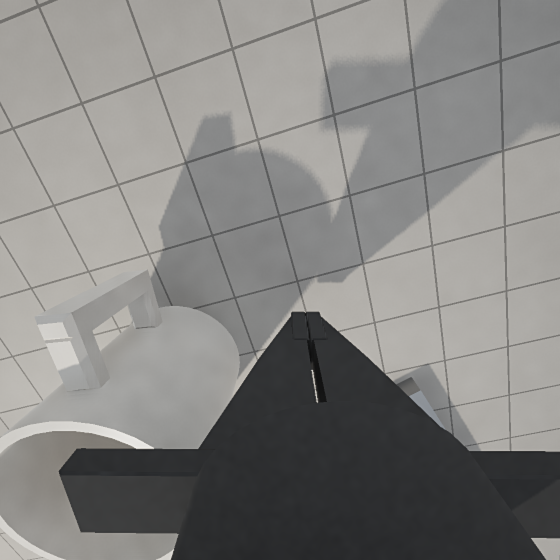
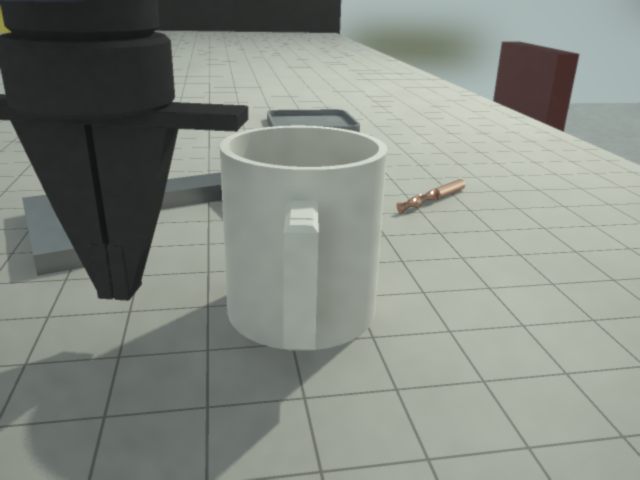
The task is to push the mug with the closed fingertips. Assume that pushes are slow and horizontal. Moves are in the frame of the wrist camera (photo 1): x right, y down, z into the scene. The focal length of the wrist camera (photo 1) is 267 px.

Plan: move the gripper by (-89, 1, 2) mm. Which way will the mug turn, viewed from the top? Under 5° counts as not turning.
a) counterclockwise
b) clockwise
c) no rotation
a

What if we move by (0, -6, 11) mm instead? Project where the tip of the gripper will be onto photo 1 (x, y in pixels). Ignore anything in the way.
(303, 311)
